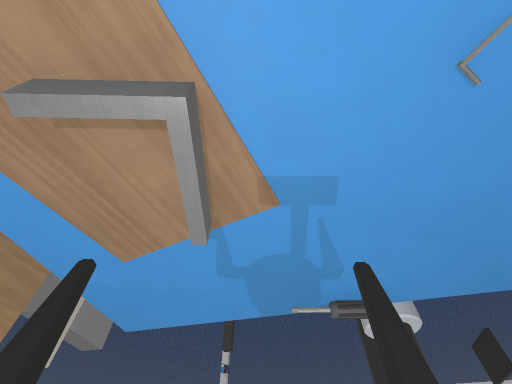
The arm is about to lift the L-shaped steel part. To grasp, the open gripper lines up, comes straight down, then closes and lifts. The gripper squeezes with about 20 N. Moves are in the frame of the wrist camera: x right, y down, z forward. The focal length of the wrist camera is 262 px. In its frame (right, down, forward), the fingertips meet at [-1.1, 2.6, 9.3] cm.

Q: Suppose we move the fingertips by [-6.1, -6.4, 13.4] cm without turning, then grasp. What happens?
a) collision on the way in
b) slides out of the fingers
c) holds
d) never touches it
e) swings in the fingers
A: c
